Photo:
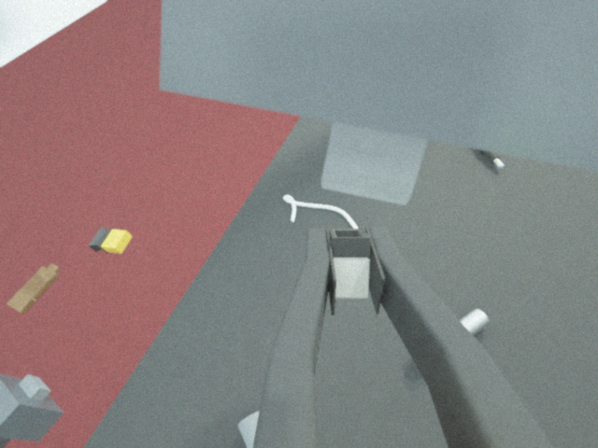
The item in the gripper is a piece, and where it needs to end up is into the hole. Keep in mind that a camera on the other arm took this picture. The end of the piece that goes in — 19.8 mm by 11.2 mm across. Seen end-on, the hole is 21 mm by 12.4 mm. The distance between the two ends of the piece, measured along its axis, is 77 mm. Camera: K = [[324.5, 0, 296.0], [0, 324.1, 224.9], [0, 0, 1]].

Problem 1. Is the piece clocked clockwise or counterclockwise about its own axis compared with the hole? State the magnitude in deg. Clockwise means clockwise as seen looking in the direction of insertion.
6.5° clockwise
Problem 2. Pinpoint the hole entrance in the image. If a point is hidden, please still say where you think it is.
(348, 232)
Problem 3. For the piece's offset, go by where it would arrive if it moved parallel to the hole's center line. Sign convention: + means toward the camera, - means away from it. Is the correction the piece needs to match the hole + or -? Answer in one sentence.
The correction is -.
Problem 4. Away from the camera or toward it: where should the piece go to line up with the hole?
Away from it
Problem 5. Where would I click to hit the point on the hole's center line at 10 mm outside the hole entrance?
(348, 212)
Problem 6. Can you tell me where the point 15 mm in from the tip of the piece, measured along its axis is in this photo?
(387, 78)
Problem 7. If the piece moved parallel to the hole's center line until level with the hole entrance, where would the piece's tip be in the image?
(357, 355)
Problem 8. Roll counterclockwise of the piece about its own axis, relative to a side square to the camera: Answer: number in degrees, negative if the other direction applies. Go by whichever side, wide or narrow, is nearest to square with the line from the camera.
3.7
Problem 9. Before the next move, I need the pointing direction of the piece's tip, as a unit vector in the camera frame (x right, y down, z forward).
[-0.17, 0.93, 0.34]
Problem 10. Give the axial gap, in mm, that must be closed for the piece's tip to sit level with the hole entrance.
29 mm
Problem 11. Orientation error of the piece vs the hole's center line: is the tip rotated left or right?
Left
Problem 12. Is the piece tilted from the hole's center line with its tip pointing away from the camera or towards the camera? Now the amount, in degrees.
8.5° away
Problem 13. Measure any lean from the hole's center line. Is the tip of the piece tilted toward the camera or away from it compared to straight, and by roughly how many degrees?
Away from the camera, 8.5°
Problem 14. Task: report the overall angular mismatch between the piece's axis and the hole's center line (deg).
14.6
